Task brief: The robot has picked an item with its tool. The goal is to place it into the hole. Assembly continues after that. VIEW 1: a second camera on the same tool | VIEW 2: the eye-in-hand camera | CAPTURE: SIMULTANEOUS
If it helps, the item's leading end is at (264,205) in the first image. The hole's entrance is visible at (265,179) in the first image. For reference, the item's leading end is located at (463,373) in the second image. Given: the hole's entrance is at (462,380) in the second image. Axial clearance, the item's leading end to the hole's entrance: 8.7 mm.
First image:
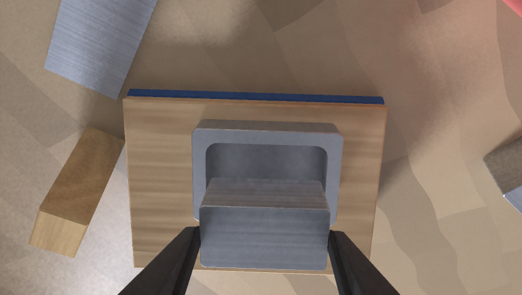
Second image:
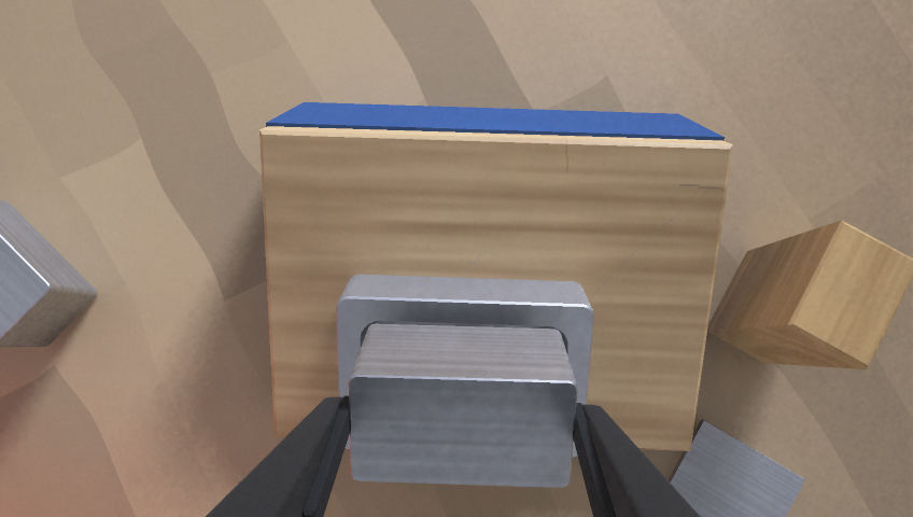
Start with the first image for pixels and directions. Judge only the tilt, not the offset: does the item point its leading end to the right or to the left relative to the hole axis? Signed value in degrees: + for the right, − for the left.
0
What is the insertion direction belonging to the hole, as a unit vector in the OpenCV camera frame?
[0.02, -0.29, 0.96]
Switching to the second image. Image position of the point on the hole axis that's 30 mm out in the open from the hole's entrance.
(460,466)
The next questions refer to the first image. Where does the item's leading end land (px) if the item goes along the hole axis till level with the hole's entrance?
(265,195)
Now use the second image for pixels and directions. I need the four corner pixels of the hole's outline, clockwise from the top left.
(359,319), (569,327), (560,438), (361,431)
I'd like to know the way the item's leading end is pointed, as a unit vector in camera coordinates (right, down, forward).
[0.02, -0.29, 0.96]
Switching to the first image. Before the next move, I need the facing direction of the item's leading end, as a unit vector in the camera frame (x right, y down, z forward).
[0.02, -0.29, 0.96]
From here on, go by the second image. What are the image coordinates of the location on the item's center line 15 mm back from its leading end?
(462,413)
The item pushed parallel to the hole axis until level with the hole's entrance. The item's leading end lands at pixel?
(463,353)
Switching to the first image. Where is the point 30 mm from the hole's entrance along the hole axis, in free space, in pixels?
(264,219)
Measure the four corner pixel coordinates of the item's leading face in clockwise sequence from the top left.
(210,176), (321,180), (317,233), (210,230)
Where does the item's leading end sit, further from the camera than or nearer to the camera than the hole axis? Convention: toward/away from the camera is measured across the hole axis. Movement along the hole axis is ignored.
Further
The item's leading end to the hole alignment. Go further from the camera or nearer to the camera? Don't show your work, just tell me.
Nearer
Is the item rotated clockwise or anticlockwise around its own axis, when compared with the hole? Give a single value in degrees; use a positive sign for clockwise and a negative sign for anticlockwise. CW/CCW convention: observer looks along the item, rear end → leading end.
0
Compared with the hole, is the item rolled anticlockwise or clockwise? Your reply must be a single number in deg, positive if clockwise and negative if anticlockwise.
0
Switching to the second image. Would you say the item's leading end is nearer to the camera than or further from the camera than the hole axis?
Nearer
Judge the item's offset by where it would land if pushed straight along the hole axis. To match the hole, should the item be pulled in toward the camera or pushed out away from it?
Pushed out
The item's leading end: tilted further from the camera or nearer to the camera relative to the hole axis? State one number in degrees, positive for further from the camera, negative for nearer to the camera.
0
